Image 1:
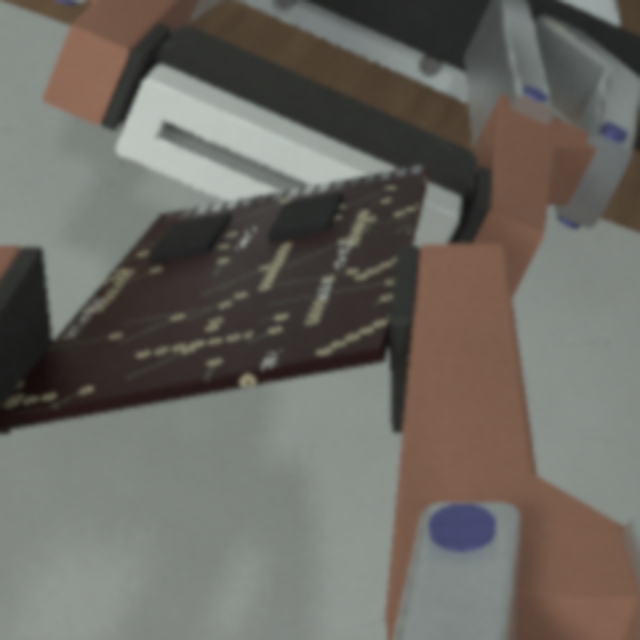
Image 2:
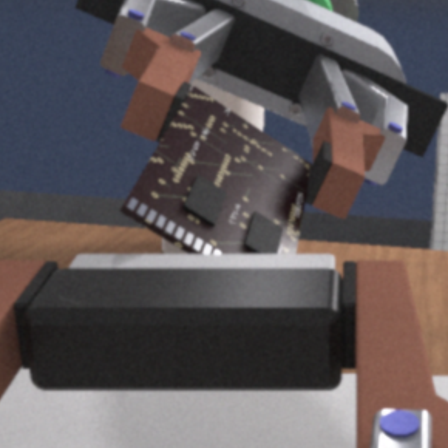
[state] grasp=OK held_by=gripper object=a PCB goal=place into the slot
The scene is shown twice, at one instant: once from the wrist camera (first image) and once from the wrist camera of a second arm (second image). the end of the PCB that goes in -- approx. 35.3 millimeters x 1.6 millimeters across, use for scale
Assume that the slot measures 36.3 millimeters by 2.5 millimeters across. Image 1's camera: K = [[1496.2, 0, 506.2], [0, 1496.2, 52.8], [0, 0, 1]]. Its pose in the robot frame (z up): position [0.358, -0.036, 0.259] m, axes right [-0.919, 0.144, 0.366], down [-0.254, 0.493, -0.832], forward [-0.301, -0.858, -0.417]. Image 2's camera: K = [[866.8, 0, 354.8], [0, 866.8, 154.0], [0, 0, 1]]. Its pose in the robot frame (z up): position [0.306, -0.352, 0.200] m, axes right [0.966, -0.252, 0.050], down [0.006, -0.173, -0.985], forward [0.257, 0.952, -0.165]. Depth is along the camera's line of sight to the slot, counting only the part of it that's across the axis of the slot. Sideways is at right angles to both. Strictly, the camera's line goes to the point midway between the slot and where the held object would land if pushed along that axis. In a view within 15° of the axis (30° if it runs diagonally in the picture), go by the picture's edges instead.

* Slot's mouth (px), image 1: (287, 185)
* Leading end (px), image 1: (295, 194)
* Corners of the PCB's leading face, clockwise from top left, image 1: (160, 213), (427, 163), (430, 175), (163, 225)
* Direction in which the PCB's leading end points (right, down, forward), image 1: [0.01, -0.18, 0.98]
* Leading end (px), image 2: (204, 260)
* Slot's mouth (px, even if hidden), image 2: (207, 283)
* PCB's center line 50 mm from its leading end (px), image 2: (244, 149)
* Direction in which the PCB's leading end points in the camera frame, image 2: [-0.03, 0.41, -0.91]
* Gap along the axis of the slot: 5.7 mm
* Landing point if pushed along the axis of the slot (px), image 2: (199, 274)
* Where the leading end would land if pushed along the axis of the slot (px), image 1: (302, 178)
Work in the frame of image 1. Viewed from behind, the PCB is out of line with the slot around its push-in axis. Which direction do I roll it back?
Clockwise
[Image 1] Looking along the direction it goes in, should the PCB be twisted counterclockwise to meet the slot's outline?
No.
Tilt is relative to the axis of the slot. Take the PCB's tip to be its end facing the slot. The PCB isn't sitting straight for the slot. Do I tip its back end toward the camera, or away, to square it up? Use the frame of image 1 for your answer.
Away
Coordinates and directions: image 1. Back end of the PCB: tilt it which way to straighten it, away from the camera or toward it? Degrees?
Away from the camera, 6°
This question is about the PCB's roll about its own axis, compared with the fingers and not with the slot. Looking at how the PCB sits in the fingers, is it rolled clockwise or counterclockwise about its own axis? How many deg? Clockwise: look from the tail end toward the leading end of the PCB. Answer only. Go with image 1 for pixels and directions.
Counterclockwise, 11°
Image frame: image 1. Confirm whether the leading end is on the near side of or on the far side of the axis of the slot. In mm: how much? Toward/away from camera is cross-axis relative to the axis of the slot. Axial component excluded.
Near side, 1.8 mm
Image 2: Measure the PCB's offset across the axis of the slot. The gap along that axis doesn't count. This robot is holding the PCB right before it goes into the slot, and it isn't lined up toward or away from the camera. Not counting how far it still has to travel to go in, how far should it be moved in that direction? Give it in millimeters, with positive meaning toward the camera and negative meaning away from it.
-1.2 mm
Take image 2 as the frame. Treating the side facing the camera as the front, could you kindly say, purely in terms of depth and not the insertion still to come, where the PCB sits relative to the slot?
In front of it
